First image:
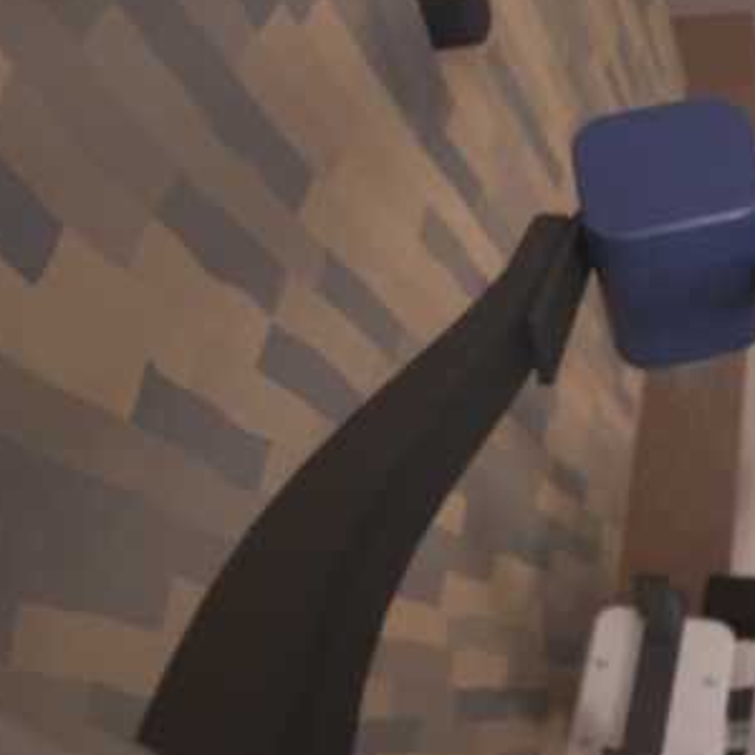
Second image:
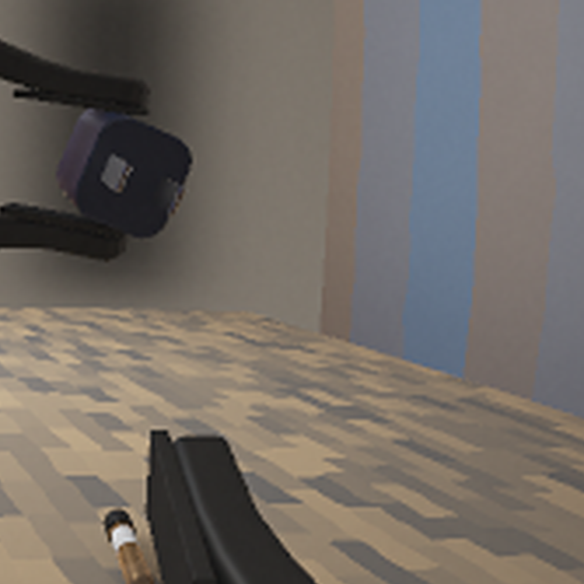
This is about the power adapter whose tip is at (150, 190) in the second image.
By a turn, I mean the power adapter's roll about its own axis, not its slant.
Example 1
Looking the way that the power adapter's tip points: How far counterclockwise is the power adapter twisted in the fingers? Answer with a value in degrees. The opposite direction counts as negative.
15
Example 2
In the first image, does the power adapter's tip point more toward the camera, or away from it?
Away
